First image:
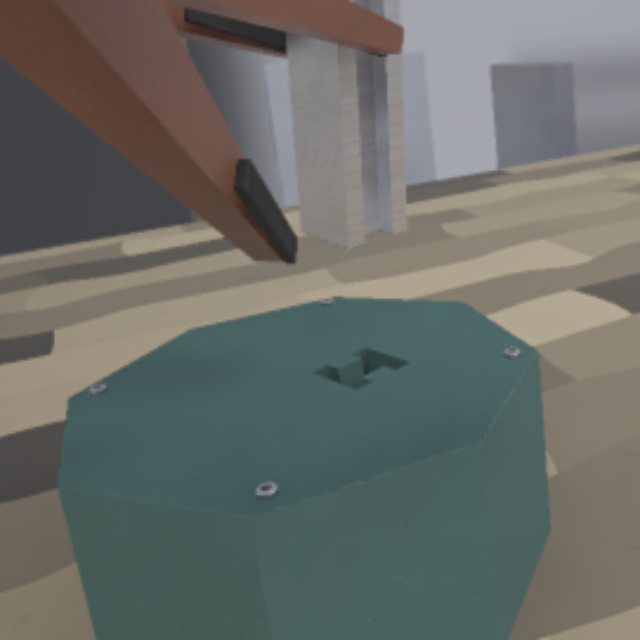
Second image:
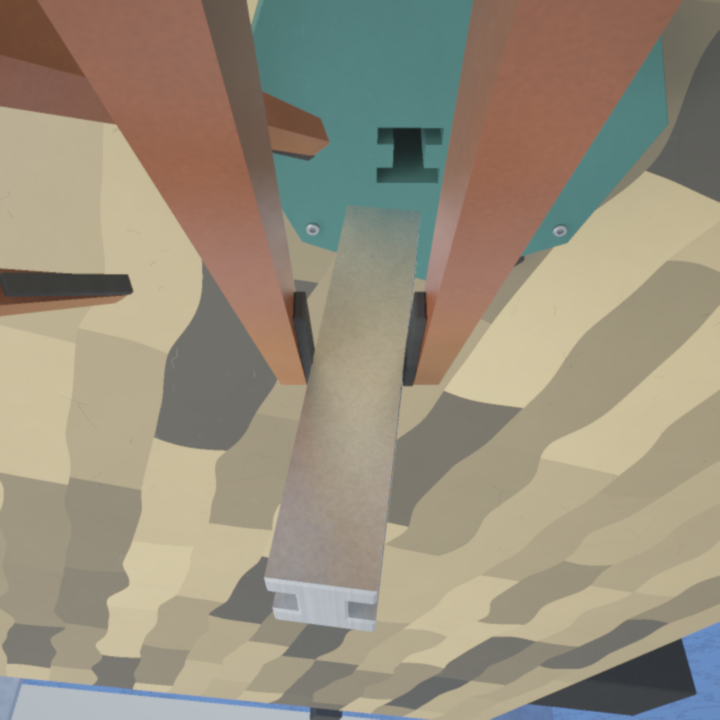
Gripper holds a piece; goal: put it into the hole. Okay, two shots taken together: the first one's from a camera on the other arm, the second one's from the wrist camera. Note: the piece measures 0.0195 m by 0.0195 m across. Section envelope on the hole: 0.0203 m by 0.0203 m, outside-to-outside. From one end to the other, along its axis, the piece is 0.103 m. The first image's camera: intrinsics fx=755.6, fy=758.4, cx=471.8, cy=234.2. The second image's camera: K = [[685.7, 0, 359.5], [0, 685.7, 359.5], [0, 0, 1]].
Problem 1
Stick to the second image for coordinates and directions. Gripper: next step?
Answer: Swing the piece's tail end 6.7° right, pivoting on its tip. Shift the piece 8 mm right and 3 mm farther from the camera. Then guide it straight in.
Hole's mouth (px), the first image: (361, 367)
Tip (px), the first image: (354, 232)
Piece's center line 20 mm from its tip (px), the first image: (350, 157)
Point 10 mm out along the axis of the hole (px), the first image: (357, 334)
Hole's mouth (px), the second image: (408, 156)
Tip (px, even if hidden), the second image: (383, 235)
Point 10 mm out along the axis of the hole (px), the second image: (410, 175)
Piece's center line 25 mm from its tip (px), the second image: (372, 299)
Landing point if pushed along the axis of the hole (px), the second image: (381, 148)
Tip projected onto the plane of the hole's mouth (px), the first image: (373, 378)
